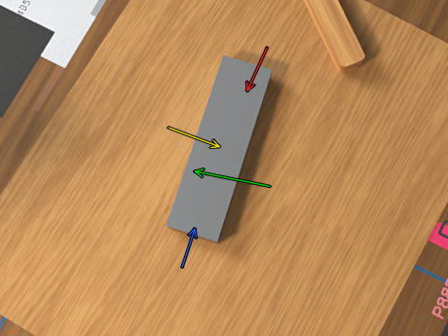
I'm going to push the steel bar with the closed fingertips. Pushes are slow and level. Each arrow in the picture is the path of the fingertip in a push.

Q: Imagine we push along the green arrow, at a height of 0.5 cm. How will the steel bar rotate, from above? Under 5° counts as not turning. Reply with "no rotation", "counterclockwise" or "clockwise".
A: clockwise
